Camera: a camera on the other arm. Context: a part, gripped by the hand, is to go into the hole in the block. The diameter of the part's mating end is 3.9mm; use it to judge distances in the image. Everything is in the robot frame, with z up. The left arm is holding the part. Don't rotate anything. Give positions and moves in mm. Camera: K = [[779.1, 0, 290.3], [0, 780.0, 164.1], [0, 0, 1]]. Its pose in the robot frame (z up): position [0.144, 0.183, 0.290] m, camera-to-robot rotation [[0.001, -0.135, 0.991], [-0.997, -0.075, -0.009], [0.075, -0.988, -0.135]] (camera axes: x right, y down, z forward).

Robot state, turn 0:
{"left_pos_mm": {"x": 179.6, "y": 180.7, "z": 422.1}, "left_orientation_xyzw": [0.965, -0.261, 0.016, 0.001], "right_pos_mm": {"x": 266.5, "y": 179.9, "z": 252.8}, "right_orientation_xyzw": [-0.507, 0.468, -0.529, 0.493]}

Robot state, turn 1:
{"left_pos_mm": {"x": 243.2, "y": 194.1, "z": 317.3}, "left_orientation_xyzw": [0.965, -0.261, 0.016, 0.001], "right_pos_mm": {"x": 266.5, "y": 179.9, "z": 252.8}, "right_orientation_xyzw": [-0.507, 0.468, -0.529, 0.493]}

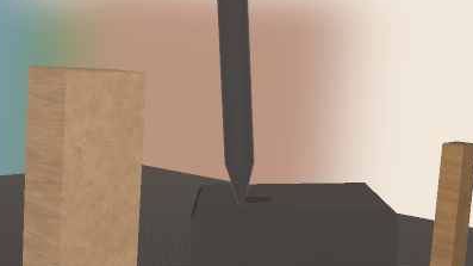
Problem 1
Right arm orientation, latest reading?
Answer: [-0.507, 0.468, -0.529, 0.493]

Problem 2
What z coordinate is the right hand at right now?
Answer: 252.8

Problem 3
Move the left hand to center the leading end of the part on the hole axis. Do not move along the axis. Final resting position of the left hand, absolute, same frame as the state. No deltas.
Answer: {"x": 257.8, "y": 193.0, "z": 317.3}
